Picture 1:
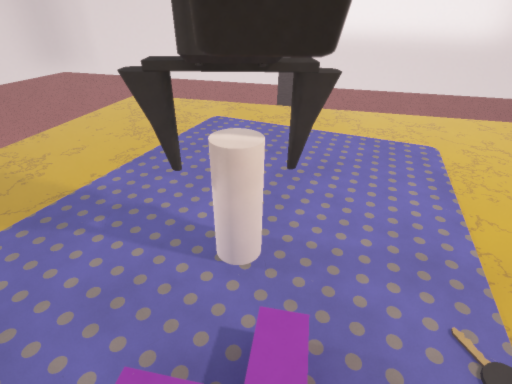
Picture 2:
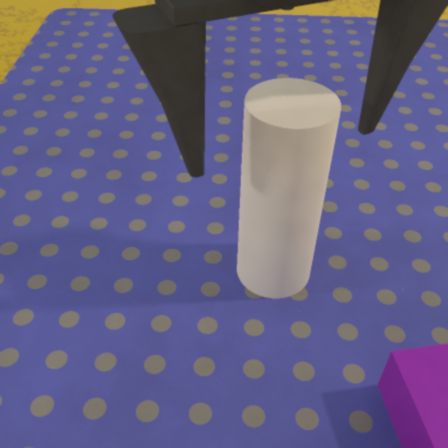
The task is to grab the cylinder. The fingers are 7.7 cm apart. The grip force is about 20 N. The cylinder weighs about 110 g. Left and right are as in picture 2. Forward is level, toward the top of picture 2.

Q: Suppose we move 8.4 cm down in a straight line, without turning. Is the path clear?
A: No
